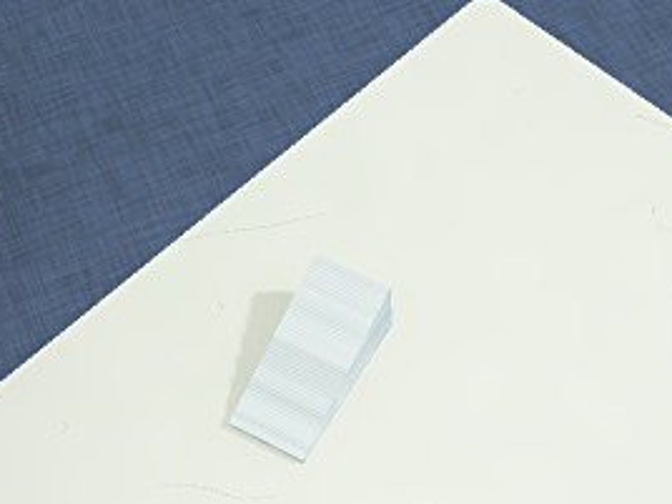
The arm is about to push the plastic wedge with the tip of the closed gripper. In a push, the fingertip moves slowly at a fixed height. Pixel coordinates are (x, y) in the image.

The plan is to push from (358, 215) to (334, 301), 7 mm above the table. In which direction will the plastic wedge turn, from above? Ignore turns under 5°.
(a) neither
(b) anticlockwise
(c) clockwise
a
